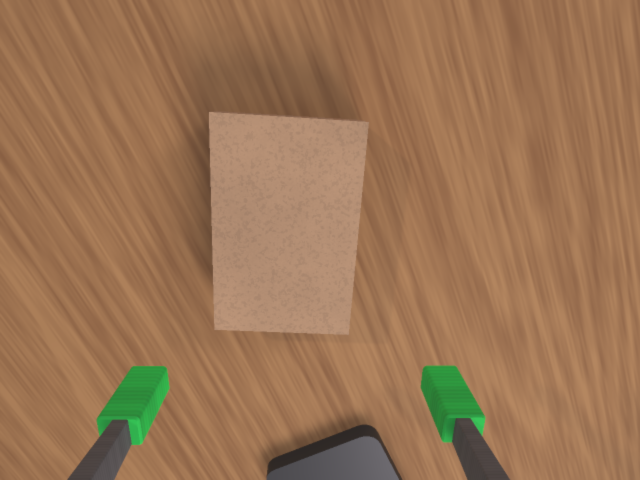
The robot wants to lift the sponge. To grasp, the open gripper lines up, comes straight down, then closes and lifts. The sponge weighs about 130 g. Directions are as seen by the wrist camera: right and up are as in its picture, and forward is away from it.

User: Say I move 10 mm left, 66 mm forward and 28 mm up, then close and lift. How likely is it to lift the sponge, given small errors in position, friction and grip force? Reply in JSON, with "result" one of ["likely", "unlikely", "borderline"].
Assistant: {"result": "borderline"}

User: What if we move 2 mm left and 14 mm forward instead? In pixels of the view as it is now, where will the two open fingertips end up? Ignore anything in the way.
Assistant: [180, 361] and [402, 361]

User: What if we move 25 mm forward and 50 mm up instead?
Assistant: [196, 201] and [402, 204]

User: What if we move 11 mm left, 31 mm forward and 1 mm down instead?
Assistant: [172, 348] and [368, 348]

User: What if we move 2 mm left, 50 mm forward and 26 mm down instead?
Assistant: [212, 398] and [385, 398]
